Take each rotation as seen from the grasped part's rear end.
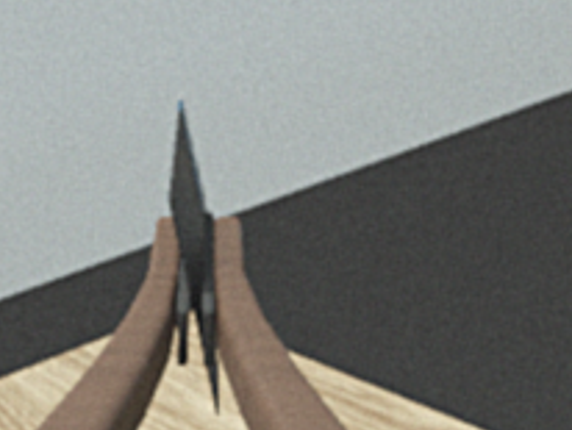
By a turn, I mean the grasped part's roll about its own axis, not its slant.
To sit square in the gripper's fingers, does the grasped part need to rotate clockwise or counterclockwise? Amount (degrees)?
Clockwise, 12.3°
